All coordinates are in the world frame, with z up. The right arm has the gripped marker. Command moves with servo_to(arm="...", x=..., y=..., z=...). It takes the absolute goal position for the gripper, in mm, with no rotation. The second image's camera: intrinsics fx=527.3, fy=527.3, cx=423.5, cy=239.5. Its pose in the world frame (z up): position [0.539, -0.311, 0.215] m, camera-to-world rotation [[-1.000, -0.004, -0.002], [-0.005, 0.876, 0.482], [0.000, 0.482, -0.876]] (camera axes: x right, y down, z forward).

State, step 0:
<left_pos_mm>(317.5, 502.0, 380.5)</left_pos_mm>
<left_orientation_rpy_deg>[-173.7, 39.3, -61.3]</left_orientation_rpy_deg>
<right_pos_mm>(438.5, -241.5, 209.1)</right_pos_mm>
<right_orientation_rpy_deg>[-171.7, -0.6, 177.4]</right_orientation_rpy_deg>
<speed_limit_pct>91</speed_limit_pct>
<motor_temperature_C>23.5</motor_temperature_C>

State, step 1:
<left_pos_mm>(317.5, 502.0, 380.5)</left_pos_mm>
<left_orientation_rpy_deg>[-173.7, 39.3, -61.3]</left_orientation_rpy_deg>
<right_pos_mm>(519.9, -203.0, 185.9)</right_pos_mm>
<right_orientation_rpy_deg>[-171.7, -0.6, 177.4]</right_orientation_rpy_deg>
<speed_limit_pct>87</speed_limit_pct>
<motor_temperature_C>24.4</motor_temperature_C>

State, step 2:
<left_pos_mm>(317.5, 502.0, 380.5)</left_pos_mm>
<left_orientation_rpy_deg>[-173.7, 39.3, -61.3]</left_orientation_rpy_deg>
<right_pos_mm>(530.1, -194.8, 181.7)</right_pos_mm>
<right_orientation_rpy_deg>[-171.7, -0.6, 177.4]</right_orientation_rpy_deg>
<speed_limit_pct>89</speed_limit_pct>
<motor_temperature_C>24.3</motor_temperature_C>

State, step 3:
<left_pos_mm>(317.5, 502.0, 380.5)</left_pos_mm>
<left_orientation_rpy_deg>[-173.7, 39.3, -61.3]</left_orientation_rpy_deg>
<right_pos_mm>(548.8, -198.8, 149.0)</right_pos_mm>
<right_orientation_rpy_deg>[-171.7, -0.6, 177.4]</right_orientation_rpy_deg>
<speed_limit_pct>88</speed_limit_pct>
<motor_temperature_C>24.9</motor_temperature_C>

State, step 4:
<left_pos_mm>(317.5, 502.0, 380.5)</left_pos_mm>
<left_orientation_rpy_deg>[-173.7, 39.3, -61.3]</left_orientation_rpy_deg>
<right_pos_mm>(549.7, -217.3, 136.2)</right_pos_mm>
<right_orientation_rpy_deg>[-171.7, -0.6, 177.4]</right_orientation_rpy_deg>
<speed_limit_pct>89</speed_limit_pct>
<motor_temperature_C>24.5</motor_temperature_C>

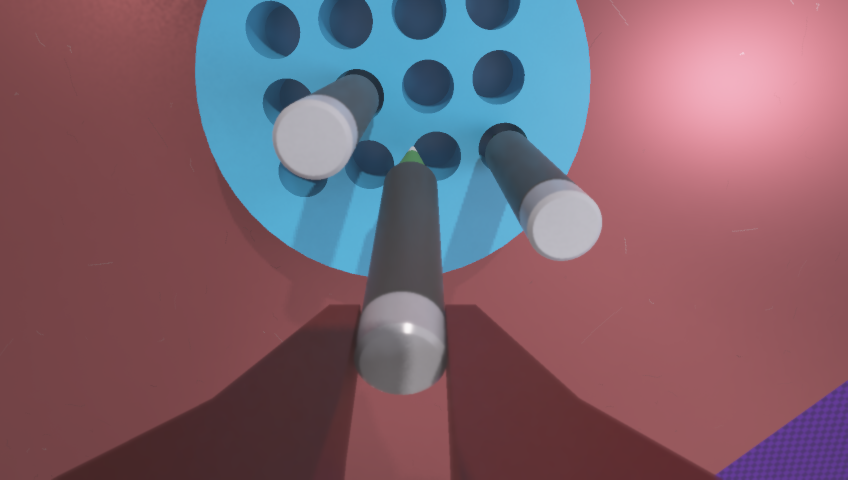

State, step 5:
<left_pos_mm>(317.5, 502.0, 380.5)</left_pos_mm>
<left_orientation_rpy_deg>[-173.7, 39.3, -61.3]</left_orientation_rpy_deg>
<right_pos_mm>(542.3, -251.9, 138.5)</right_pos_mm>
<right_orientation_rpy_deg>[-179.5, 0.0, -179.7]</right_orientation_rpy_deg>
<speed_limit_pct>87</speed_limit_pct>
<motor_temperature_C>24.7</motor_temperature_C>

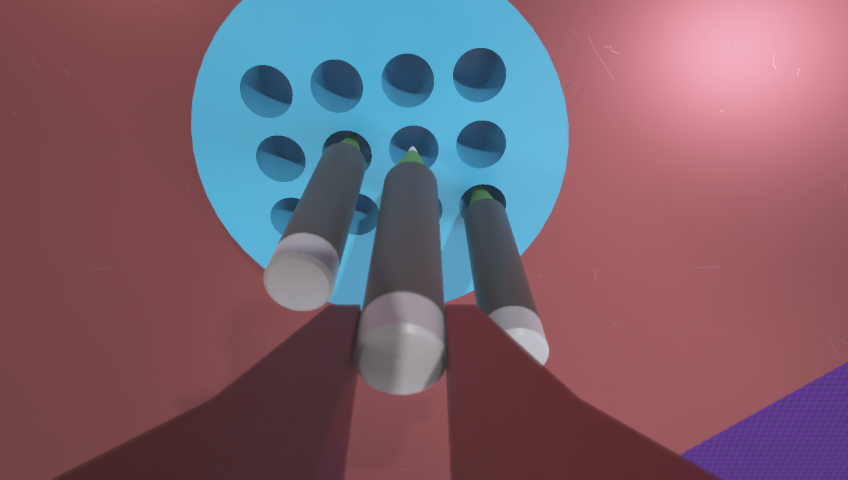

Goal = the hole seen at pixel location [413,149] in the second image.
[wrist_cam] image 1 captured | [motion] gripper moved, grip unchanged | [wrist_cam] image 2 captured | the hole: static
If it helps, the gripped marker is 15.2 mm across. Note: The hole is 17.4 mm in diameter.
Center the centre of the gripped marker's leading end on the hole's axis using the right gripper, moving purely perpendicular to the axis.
servo_to(arm="right", x=542.1, y=-249.1, z=138.5)
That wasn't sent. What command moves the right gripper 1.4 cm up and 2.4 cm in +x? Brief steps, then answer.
Now at (542.3, -251.9, 138.5)
Move by (24.0, 0.0, 14.0)
x: 542.3 + 24.0 = 566.3
y: -251.9 + 0.0 = -251.9
z: 138.5 + 14.0 = 152.5
Final answer: servo_to(arm="right", x=566.3, y=-251.9, z=152.5)
